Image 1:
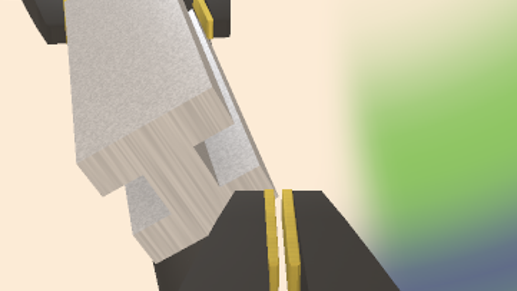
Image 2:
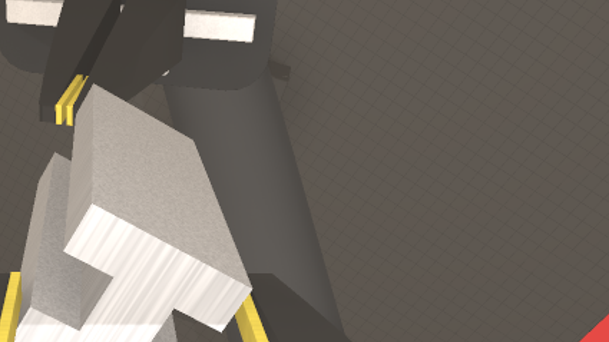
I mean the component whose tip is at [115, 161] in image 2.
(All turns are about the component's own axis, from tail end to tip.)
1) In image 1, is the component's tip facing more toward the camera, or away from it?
toward
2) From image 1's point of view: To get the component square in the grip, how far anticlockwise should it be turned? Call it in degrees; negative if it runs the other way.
-29
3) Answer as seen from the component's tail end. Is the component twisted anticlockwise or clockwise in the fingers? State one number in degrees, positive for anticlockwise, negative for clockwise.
-29
